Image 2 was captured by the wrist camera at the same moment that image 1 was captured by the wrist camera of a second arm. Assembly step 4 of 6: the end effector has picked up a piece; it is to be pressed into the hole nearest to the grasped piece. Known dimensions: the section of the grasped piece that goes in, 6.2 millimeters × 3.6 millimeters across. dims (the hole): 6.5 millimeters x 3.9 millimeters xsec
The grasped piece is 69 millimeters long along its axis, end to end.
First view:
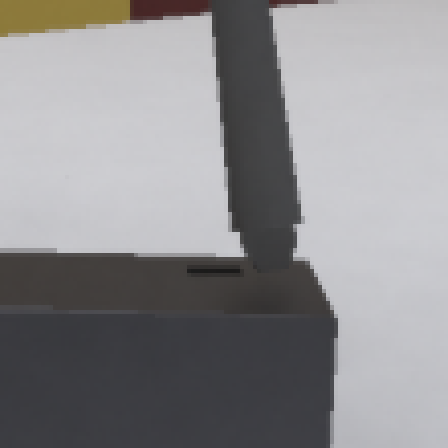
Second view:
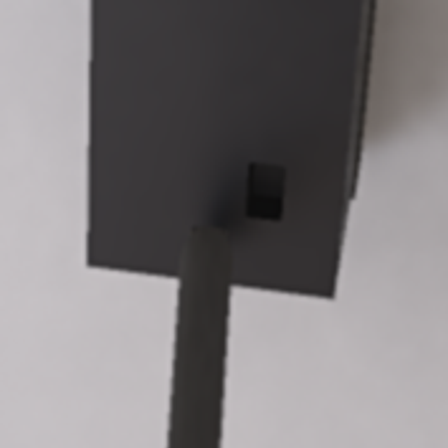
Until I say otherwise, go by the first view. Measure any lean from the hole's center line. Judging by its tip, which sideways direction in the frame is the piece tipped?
Right
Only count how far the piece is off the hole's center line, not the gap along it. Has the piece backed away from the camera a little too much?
No
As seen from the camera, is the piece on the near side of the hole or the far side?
near
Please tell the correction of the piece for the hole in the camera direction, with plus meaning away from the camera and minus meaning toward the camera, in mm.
+4.8 mm
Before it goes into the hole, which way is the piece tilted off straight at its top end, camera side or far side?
Far side
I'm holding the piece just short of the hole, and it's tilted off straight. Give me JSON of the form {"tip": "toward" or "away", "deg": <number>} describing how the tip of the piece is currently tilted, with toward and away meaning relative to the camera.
{"tip": "toward", "deg": 8.1}
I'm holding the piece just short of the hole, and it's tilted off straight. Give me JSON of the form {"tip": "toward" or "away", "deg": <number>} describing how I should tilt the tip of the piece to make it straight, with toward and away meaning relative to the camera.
{"tip": "away", "deg": 8.1}
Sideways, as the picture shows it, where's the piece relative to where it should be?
Too far right
